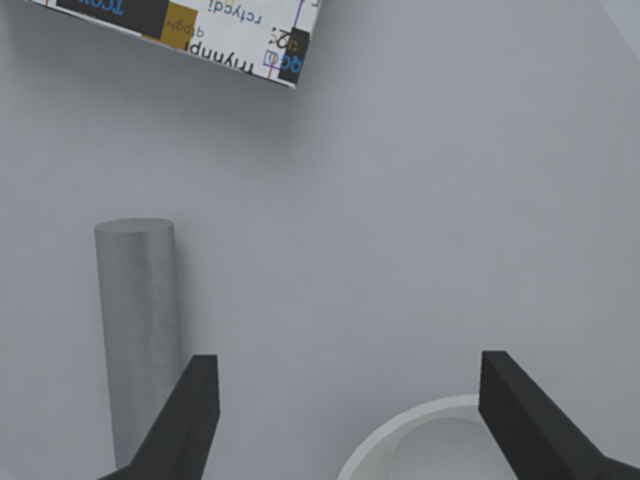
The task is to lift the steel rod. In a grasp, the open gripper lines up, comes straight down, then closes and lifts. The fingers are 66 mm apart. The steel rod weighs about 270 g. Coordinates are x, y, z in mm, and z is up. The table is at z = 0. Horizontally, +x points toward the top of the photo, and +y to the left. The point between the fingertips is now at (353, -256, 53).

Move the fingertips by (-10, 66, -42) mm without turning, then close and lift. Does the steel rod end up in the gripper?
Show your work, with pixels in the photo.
Open fingertips: (37, 353) and (239, 350)
Their height above the table: 11 mm
Way in: clear.
The fingers overlap it by 13 mm from their tips.
Width at the pads: 22 mm
Once gripped, the pads press on it head-on.
Weight: about 270 g
Center of mass: (143, 346), 2 mm horizontally from the middle of where it's gripped
The pads can hold that.
Answer: Yes.

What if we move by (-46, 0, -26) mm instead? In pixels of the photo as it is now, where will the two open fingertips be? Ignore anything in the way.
(237, 479) and (444, 476)

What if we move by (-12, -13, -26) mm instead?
(278, 381) and (494, 378)

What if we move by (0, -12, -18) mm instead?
(272, 355) and (503, 352)

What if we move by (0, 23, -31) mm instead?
(160, 337) and (375, 334)

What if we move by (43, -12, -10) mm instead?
(264, 210) and (524, 208)

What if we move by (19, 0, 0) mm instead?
(215, 312) and (484, 309)

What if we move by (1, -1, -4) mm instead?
(224, 376) and (478, 372)
